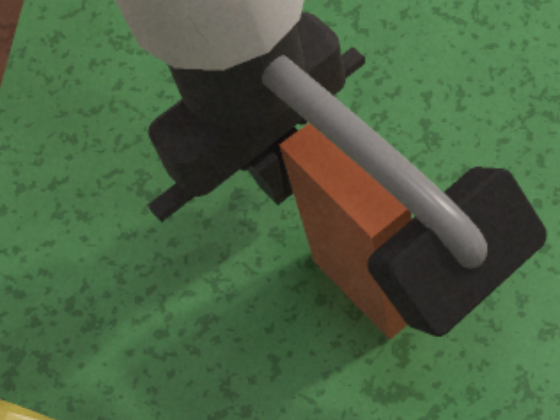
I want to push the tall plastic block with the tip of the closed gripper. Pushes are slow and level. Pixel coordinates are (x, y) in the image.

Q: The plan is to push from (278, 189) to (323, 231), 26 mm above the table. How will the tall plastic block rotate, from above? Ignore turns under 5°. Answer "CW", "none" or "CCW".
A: none
